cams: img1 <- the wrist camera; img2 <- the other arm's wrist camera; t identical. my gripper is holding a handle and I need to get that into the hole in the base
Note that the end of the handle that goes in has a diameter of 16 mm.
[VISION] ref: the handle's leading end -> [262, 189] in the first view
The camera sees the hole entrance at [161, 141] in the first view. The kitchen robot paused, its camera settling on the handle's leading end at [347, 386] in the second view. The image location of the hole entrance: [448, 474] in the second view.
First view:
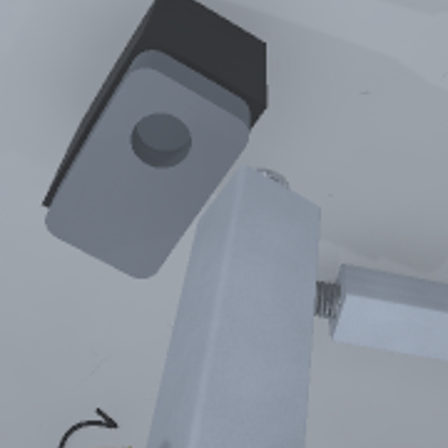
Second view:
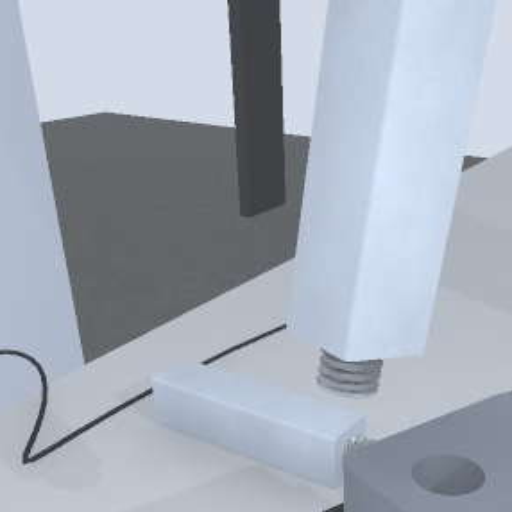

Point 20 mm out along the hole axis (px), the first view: [153, 171]
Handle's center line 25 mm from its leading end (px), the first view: [253, 247]
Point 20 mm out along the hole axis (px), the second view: [455, 399]
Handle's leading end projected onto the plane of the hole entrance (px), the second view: [346, 432]
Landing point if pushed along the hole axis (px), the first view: [262, 169]
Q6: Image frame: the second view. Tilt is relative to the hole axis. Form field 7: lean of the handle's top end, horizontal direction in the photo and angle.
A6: Right, 7.5°
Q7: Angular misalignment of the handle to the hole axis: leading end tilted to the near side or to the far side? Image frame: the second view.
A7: Near side
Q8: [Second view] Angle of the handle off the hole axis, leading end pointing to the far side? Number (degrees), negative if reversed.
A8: -7.5
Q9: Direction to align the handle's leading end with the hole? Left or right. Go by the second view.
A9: Right
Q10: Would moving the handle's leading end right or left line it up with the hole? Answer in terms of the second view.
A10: Right
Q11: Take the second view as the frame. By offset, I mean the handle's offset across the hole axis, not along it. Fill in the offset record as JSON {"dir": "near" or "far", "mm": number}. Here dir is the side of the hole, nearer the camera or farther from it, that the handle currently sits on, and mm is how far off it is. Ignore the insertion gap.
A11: {"dir": "far", "mm": 17}
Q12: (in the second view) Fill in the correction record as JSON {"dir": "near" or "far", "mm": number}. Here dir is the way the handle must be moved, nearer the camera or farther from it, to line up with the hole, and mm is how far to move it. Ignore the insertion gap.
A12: {"dir": "near", "mm": 17}
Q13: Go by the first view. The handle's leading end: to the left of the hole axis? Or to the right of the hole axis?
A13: Right
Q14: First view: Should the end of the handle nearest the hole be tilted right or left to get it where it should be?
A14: left
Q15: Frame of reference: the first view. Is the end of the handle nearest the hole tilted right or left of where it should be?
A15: right
